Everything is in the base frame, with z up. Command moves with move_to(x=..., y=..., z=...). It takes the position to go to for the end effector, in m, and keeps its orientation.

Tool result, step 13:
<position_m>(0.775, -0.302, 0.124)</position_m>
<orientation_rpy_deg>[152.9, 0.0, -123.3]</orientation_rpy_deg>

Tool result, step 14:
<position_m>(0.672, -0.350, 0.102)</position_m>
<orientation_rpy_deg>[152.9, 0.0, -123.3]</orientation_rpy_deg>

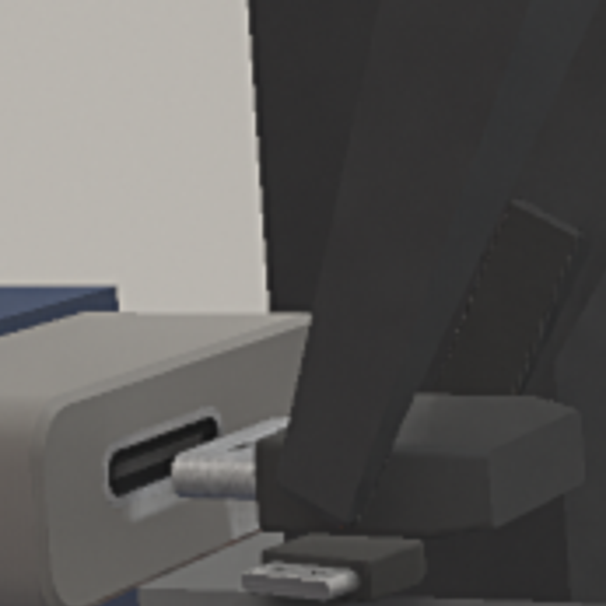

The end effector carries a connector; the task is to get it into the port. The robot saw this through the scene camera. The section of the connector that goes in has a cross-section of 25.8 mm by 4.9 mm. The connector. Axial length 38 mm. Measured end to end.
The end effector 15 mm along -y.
move_to(x=0.672, y=-0.365, z=0.102)
